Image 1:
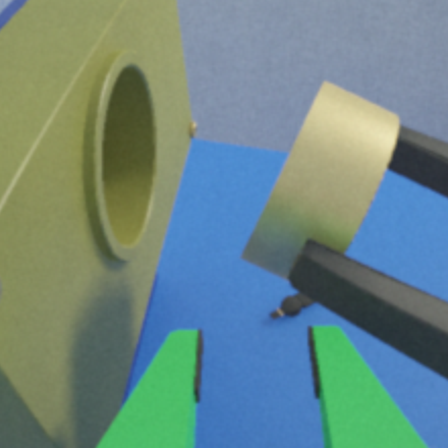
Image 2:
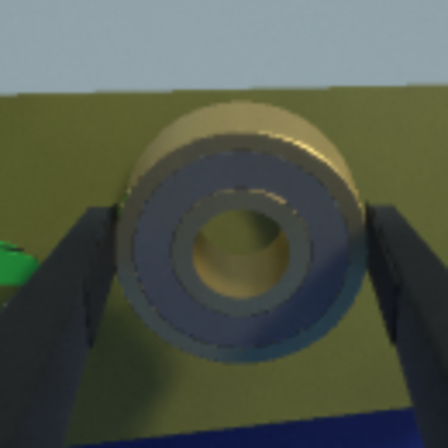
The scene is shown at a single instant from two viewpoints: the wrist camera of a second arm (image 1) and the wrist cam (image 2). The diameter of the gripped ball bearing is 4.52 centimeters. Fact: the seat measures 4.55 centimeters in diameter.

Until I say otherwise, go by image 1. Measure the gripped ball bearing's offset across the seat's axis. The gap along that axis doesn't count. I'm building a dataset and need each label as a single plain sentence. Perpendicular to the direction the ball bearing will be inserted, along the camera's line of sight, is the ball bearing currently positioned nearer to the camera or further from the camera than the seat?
It is positioned nearer to the camera.
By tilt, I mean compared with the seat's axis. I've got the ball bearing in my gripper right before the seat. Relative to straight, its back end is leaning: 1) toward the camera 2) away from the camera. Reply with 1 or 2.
2
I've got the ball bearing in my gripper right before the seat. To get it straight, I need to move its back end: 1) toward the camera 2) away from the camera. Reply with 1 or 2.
1
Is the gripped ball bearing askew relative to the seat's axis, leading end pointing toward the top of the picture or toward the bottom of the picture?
up
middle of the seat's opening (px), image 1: (133, 156)
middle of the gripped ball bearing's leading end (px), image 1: (282, 169)
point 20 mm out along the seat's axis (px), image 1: (210, 157)
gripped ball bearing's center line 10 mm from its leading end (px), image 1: (321, 188)
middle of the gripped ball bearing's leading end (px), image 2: (241, 214)
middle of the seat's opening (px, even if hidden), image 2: (235, 223)
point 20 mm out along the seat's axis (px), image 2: (256, 225)
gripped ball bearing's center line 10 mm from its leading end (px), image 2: (241, 235)
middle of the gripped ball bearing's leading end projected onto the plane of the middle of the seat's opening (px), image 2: (203, 212)
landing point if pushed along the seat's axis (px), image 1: (123, 166)
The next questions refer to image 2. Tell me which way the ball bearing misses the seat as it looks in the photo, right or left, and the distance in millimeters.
Left, 7.8 millimeters
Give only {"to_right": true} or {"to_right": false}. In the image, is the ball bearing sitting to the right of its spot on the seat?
{"to_right": false}
